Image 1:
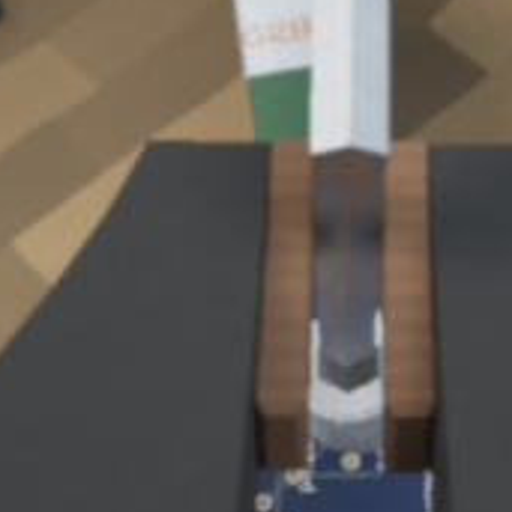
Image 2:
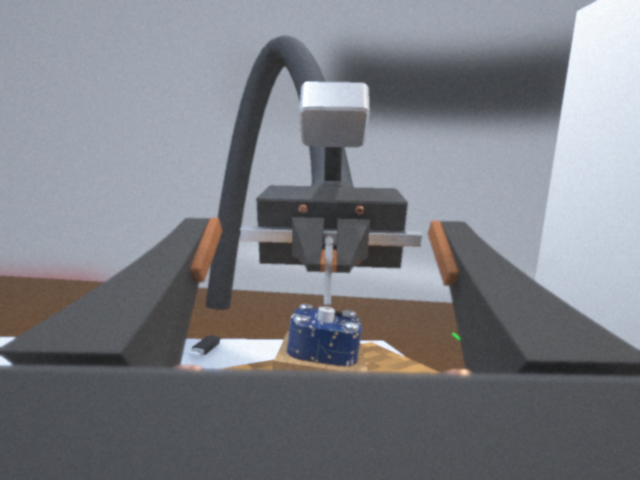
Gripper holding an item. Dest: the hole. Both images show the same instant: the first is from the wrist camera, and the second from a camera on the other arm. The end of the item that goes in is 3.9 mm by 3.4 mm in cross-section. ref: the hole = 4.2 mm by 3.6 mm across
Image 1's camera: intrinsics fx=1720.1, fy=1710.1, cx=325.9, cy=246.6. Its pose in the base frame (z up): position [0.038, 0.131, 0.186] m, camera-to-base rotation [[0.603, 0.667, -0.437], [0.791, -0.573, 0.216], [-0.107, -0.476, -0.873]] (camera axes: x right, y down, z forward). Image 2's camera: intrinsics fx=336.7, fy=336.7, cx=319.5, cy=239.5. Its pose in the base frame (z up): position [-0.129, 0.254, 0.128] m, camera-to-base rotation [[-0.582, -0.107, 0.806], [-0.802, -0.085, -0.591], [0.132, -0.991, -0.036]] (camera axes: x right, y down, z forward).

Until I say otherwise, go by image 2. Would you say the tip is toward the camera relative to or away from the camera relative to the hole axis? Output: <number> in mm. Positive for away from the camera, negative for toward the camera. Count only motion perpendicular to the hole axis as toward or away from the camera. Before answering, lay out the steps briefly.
Image 2: tip at (327, 304), hole at (326, 308)
Image 1: tip at (346, 338), hole at (348, 362)
Let g be the gap along the axis, d the offset away from image 2's camera, and s the offset to the right in image 2
s ≈ -0.1 mm
In image 2 it looks 2.1 mm out along the axis: 0.97 g + 0.23 d = 2.1
In image 1 it looks 1.5 mm out along the axis: 0.43 g - 0.88 d + 0.2 s = 1.5
Solving: g = 2.3 mm, d = -0.6 mm
Answer: -0.6
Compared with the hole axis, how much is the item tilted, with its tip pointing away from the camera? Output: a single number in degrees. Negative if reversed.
-7
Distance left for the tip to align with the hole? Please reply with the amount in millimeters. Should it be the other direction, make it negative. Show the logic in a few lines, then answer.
Tip at (327, 304), hole at (326, 308)
Gap along the axis ≈ 2.3 mm
Pushed straight in, it lands at (326, 309)
Its miss has a component of 0.2 px left
Scale that way ≈ 2.06 px/mm
Offset = 0.2 / 2.06 = 0.1 mm
Answer: -0.1
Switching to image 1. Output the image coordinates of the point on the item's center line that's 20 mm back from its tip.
(348, 211)
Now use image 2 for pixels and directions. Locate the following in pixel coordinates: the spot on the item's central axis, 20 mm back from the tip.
(328, 263)
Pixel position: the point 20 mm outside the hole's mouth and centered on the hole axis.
(332, 268)
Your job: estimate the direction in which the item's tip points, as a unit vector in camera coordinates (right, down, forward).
[-0.04, 1.00, -0.09]
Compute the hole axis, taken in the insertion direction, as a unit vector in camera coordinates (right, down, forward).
[-0.13, 0.99, 0.04]
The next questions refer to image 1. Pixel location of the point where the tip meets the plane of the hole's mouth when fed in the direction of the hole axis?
(350, 354)
